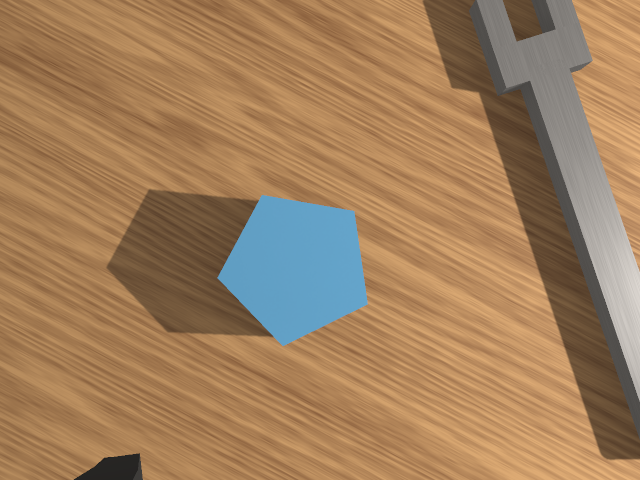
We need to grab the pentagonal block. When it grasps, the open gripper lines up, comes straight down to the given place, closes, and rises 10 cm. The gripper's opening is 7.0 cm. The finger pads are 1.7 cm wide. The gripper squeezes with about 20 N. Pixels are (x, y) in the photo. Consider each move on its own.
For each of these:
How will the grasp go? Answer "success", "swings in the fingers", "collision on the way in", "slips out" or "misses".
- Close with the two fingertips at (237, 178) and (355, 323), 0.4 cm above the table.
success
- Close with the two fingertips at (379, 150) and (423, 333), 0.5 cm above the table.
misses
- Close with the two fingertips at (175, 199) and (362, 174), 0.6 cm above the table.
slips out
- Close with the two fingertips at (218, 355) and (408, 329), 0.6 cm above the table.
slips out
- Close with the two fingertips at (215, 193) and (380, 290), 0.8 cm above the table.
success
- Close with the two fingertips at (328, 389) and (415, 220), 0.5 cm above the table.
slips out
